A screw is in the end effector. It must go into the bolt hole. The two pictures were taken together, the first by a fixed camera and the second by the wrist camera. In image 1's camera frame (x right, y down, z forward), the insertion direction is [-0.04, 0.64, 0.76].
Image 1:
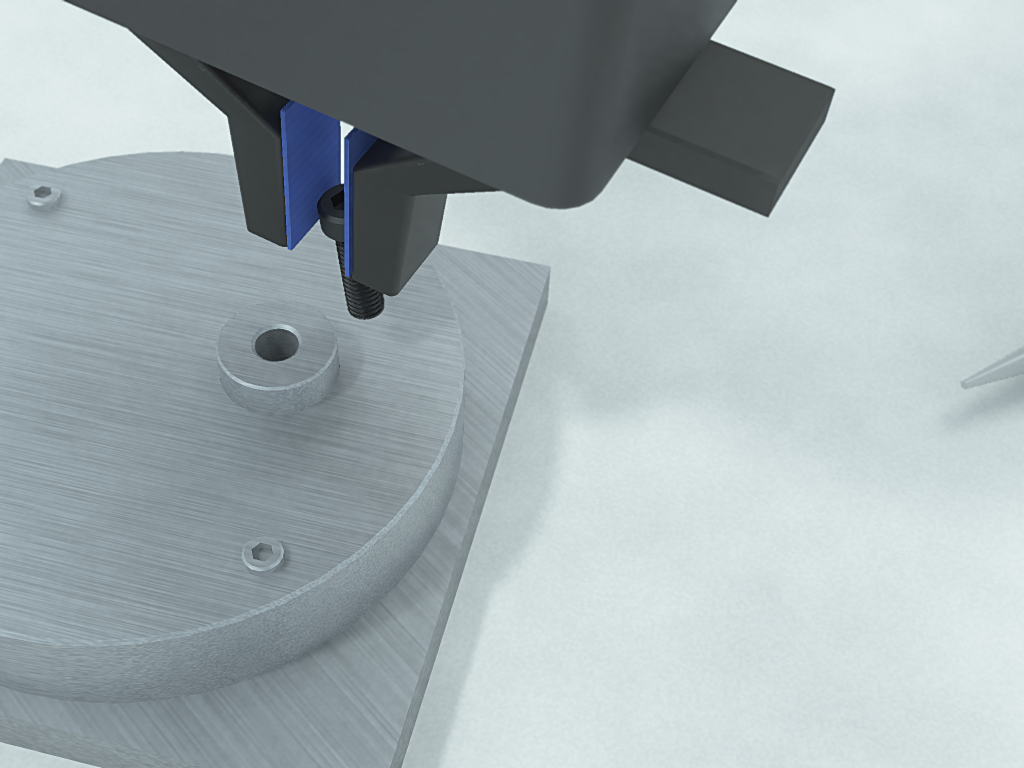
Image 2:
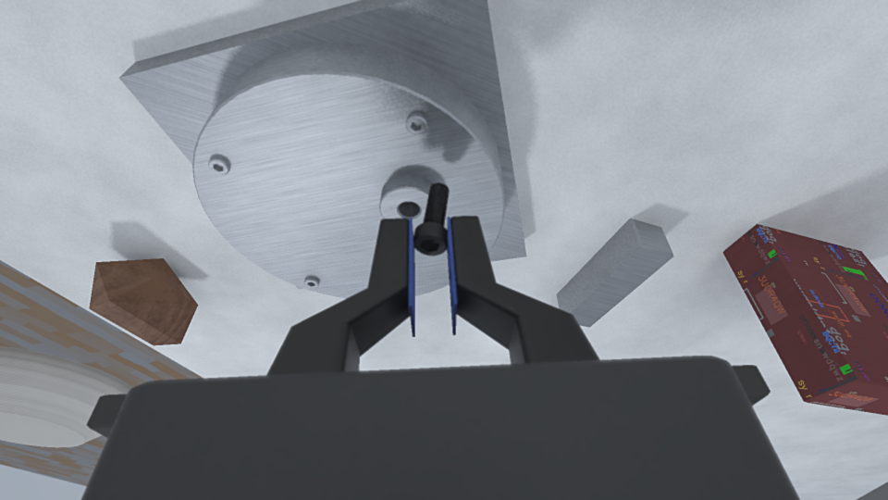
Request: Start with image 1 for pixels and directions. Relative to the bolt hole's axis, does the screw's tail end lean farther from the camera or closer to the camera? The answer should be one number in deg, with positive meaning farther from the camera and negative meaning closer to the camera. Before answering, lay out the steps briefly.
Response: If it were straight, the screw would be seen about 43° from end-on
It's seen about 46° from end-on
Its tail end leans 46 - 43 = 3° farther from the camera, so its tip points closer to the camera
=> 3

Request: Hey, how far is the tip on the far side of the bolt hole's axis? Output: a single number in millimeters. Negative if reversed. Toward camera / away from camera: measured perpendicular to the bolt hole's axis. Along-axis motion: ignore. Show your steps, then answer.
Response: Image 1: tip at (366, 307), bolt hole at (276, 342)
Image 2: tip at (439, 189), bolt hole at (409, 210)
Let g be the gap along the axis, d the offset away from image 1's camera, and s the offset to the right in image 1
s ≈ 14.4 mm
In image 1 it looks 3.7 mm out along the axis: 0.67 g + 0.74 d - 0.03 s = 3.7
In image 2 it looks -6.8 mm out along the axis: 0.7 g - 0.52 d - 0.49 s = -6.8
Solving: g = 2.7 mm, d = 3.1 mm
=> 3.1

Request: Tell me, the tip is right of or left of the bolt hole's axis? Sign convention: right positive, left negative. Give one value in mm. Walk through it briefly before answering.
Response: Tip at (366, 307), bolt hole at (276, 342)
Gap along the axis ≈ 2.8 mm
Pushed straight in, it lands at (367, 319)
Its miss has a component of 92.4 px right
Scale that way ≈ 6.41 px/mm
Offset = 92.4 / 6.41 = 14.4 mm
=> 14.4

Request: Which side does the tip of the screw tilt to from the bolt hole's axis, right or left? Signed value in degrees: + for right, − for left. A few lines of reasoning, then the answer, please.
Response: Tip at (366, 307)
10 mm back along its center line: (358, 260)
If it were straight, that would be at (363, 262)
The difference has a component of 5.1 px left
At about 6.61 px/mm, that's 5.1 / 6.61 = 0.8 mm
Its tail end leans asin(0.8 / 10) = 5° that way, so its tip points right
=> 5
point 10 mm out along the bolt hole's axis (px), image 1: (270, 298)
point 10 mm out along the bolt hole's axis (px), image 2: (407, 233)
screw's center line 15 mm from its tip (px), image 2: (433, 226)
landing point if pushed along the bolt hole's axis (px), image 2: (439, 183)

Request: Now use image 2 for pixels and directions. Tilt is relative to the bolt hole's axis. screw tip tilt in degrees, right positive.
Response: 6

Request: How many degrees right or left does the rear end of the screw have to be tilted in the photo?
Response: 6° right.
